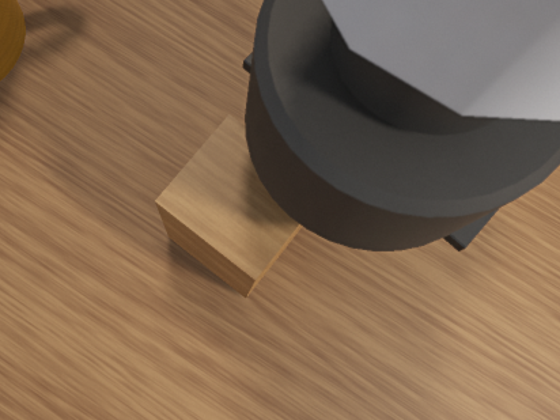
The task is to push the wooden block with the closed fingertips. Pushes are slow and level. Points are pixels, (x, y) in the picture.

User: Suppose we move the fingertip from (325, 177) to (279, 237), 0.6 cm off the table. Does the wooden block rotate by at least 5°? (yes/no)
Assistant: yes
